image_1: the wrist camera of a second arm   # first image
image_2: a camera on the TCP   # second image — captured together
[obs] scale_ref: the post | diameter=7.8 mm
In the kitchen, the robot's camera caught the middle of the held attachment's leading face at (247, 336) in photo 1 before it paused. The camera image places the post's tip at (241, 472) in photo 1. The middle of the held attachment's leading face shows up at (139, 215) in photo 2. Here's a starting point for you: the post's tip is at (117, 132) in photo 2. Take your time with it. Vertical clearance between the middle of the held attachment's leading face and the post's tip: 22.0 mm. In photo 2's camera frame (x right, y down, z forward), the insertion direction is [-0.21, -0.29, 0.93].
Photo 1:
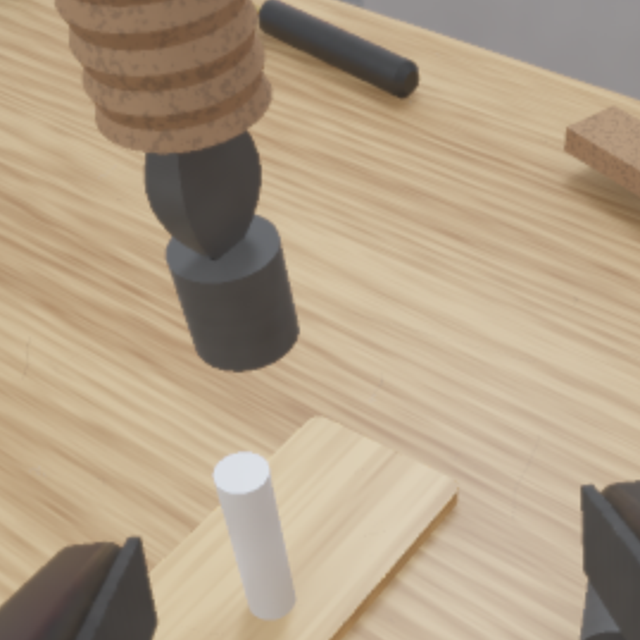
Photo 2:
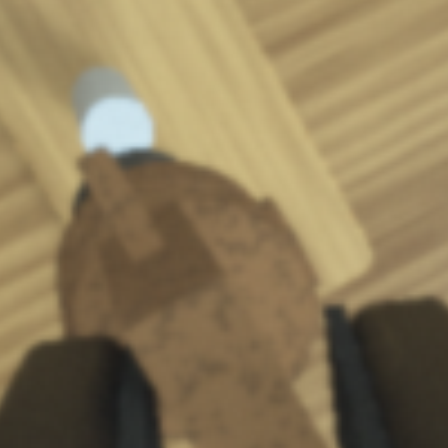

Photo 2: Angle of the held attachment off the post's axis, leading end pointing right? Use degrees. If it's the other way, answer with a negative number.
0.3

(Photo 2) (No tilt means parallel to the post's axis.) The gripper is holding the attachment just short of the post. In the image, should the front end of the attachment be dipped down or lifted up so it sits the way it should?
up

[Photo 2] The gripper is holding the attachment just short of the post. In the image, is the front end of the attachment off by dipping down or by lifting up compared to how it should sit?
down

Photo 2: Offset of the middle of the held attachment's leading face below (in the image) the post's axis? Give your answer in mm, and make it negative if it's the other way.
4.8

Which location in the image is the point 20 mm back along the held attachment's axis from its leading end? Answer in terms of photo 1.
(209, 197)

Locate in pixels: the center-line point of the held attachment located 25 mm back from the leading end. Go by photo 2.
(162, 261)

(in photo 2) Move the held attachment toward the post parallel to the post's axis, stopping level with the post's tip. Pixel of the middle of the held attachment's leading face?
(122, 175)

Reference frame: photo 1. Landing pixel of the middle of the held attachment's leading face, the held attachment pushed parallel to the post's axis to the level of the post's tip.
(272, 458)
